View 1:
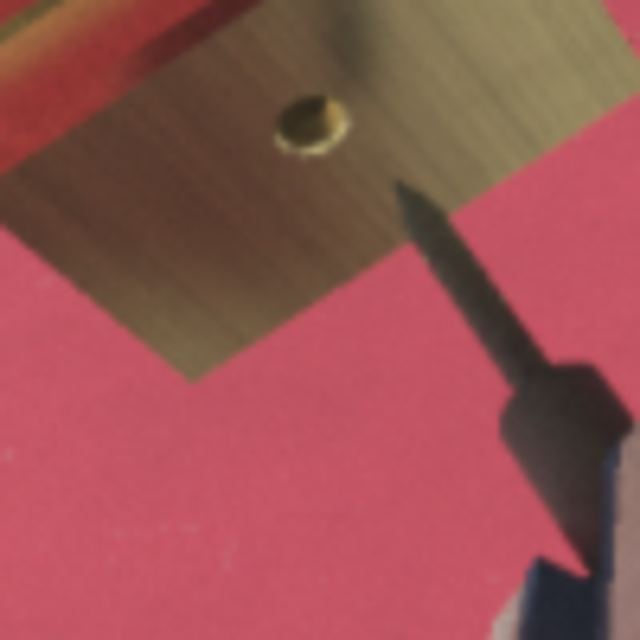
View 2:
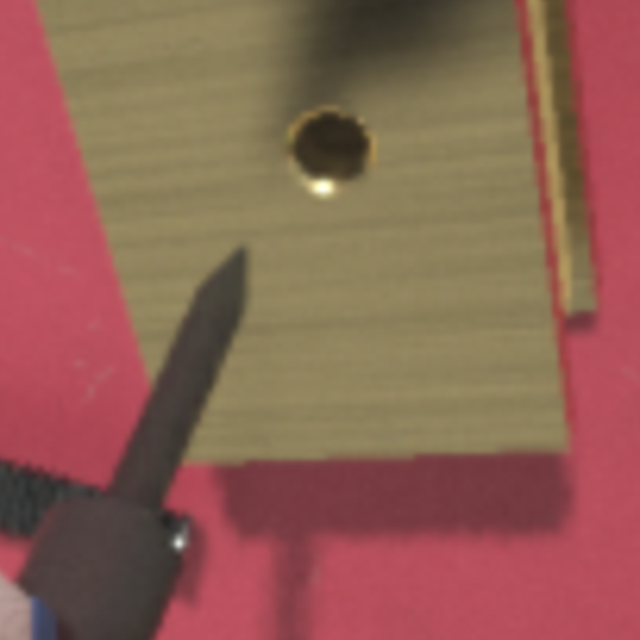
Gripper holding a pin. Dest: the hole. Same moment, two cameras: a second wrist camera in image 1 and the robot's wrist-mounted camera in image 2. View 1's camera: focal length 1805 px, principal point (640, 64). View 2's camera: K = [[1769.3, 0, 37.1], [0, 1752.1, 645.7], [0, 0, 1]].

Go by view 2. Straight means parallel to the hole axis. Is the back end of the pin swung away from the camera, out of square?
Yes
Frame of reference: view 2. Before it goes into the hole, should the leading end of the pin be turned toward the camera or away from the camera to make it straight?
away
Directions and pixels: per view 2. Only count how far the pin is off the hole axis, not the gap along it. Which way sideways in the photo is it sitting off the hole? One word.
left
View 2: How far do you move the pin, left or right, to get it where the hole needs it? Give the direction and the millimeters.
4 mm right
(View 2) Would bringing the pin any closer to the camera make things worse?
No
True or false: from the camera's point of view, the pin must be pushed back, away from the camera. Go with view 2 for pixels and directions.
False
